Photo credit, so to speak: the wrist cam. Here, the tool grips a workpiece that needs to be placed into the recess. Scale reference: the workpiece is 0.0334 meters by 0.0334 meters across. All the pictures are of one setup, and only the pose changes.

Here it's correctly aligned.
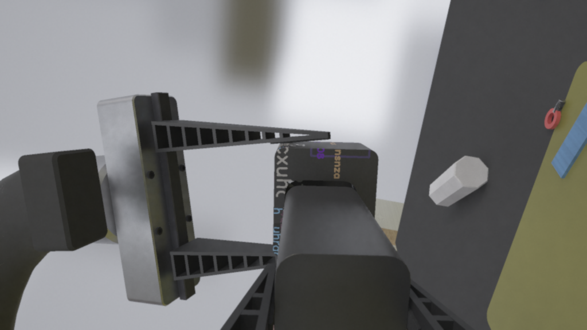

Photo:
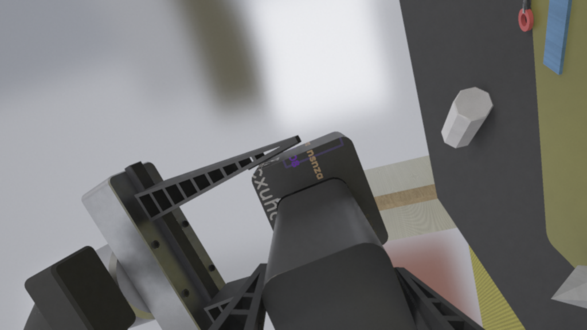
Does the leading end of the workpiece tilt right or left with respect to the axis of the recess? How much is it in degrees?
0 degrees
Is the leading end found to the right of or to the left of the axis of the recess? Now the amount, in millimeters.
0 mm
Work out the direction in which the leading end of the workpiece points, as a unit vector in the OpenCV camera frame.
[0.01, -0.17, 0.99]

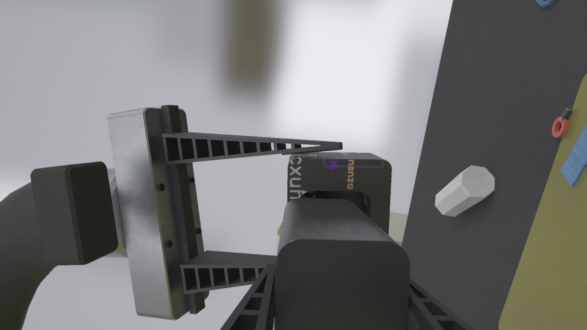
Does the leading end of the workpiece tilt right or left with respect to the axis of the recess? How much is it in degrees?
Left, 2 degrees
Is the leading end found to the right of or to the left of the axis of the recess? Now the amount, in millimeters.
Left, 7 mm
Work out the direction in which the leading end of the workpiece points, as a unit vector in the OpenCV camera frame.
[0.00, -0.05, 1.00]

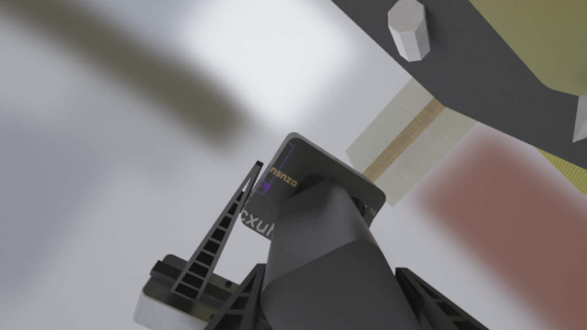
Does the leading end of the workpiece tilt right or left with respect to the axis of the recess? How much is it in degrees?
Right, 2 degrees
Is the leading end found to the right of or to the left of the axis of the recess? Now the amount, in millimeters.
0 mm
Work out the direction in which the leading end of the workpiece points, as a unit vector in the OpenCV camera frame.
[0.01, -0.17, 0.99]

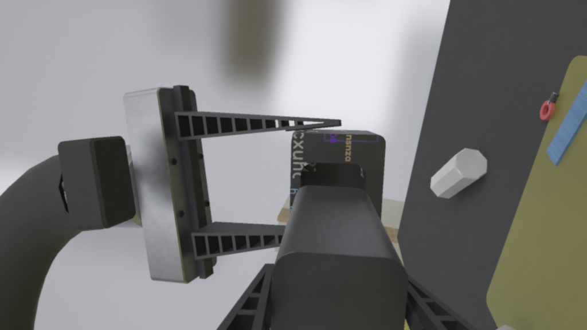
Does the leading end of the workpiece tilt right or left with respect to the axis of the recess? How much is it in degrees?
Right, 4 degrees
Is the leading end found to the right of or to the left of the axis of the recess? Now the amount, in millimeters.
Left, 5 mm
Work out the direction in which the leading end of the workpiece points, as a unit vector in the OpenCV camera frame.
[0.08, -0.16, 0.98]
